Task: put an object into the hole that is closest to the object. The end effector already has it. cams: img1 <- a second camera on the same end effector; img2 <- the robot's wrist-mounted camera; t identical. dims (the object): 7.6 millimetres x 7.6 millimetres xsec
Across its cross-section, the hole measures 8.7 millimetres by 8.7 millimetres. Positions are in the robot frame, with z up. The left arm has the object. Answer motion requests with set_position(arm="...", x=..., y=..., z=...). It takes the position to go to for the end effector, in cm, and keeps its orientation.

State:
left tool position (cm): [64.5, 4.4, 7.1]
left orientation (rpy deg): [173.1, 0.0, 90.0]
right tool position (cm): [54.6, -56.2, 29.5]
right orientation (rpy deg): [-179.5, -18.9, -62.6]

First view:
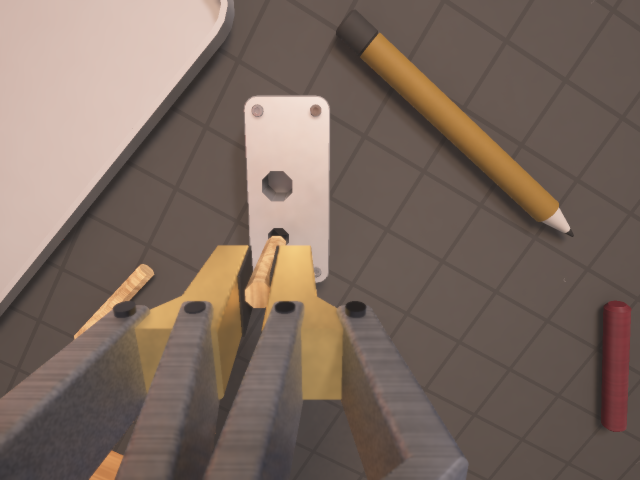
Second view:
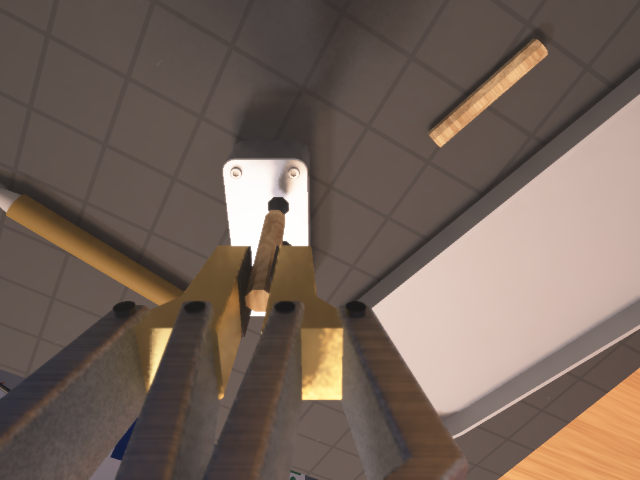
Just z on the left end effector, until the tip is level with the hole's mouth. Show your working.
Now at [64.5, 4.4, 7.1]
Move by [0.0, 0.0, -1.1]
x: 64.5 + 0.0 = 64.5
y: 4.4 + 0.0 = 4.4
z: 7.1 - 1.1 = 6.0
Final answer: set_position(arm="left", x=64.5, y=4.4, z=6.0)
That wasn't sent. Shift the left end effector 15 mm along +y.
set_position(arm="left", x=64.5, y=5.9, z=7.1)
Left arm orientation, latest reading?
[173.1, 0.0, 90.0]
